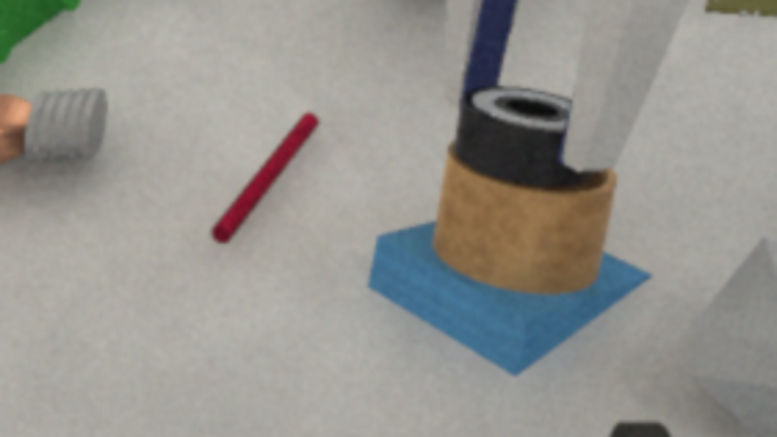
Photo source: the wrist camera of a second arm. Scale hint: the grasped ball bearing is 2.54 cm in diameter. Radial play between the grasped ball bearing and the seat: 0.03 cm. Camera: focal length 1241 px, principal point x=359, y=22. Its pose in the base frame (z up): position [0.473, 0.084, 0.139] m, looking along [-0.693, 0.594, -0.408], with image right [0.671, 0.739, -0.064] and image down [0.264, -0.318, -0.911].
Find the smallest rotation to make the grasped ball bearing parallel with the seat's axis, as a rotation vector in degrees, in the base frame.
[0, 0, 0]

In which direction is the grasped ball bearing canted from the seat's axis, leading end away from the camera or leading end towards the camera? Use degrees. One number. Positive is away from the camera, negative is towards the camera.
0

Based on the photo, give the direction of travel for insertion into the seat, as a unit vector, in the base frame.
[0.00, -0.27, -0.96]

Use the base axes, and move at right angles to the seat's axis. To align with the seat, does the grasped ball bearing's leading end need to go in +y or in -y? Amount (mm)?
+y, 2.4 mm

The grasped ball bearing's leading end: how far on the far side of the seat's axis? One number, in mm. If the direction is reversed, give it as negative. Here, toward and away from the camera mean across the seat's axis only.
-1.8

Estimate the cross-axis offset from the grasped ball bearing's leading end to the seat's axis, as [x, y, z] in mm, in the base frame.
[0.2, 2.4, -0.7]

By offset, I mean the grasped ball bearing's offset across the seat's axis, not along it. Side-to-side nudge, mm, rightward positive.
1.6 mm

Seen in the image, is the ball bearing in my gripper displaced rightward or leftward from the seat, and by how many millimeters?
Leftward, 1.6 mm

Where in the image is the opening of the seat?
x=532, y=162

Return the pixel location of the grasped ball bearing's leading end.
x=523, y=159

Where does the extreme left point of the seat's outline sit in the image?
x=461, y=148

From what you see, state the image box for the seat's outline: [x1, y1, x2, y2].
[461, 136, 604, 190]

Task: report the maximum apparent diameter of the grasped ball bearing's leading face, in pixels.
142 px

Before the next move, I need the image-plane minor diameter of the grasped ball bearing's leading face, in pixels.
45 px

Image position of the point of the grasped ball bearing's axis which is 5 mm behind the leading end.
x=527, y=133

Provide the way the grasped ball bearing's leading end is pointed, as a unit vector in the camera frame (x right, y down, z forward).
[-0.14, 0.96, 0.23]

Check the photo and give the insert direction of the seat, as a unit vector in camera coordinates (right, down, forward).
[-0.14, 0.96, 0.23]

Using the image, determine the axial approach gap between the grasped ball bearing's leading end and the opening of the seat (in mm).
0.7 mm

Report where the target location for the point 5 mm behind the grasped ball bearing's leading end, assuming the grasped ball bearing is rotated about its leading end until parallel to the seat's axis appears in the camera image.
x=527, y=133

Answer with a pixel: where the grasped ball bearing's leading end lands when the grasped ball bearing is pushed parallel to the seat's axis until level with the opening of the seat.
x=522, y=163
